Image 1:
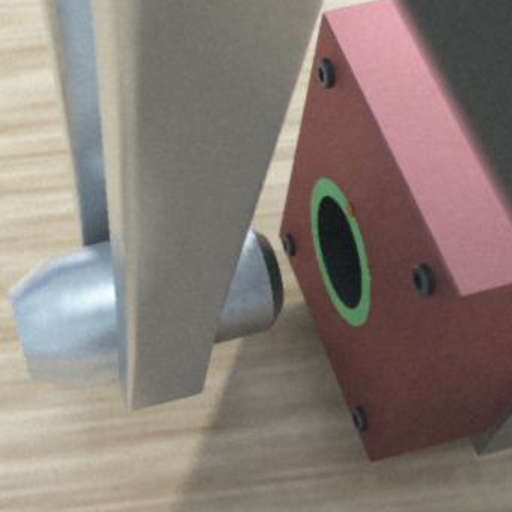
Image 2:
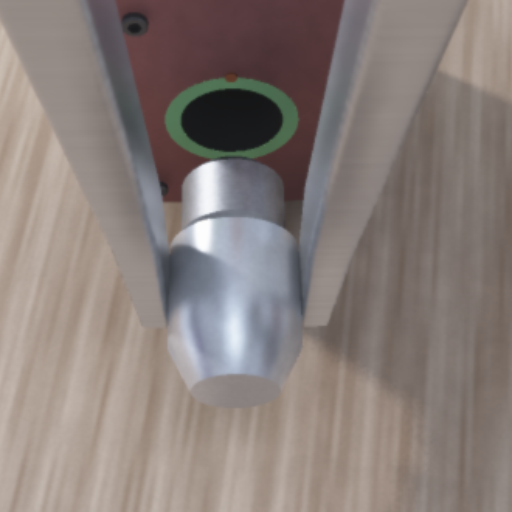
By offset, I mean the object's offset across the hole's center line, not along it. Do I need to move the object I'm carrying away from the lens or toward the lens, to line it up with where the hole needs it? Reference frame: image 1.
I need to move it toward the lens.
